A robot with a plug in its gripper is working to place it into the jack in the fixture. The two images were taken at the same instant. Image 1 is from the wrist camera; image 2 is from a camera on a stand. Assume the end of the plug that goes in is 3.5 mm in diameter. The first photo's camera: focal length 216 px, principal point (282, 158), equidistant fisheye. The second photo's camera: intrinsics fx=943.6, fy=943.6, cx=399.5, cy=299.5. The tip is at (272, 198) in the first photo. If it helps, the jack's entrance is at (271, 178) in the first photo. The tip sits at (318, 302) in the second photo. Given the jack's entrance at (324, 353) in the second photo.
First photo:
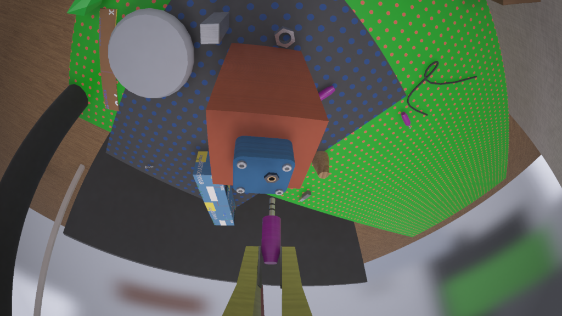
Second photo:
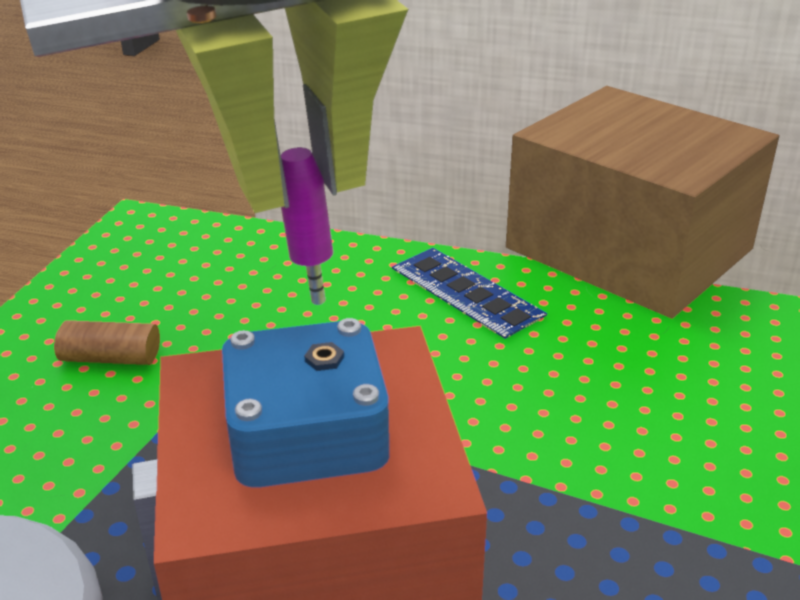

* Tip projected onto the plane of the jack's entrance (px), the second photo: (322, 351)
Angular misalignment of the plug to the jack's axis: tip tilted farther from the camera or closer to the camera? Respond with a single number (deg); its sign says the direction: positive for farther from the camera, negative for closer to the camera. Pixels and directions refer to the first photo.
0
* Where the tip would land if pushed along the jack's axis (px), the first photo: (271, 178)
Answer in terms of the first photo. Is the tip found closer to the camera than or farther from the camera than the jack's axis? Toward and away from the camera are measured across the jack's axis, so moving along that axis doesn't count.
Closer
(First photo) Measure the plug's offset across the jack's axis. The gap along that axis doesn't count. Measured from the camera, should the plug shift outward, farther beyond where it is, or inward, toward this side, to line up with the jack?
Outward
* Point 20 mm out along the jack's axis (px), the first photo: (273, 205)
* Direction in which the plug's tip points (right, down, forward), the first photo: [0.00, -0.75, 0.66]
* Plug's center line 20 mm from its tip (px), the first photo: (271, 228)
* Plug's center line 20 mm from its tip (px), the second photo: (307, 232)
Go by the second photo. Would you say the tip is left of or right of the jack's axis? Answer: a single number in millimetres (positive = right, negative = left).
-0.5
